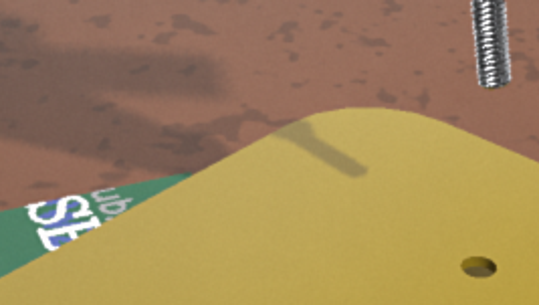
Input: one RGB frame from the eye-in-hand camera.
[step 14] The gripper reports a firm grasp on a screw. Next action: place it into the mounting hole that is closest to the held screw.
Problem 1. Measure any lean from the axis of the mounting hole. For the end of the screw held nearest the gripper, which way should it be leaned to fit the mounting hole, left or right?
right
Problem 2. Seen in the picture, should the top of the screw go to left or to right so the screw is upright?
right
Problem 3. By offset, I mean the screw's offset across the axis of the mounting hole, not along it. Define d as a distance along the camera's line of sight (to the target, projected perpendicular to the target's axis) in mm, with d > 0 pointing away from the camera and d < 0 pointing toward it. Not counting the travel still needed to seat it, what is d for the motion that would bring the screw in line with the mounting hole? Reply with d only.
-2.2
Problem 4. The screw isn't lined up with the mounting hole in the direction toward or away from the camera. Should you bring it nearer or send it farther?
Nearer
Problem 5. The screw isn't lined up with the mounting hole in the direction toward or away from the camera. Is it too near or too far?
Too far
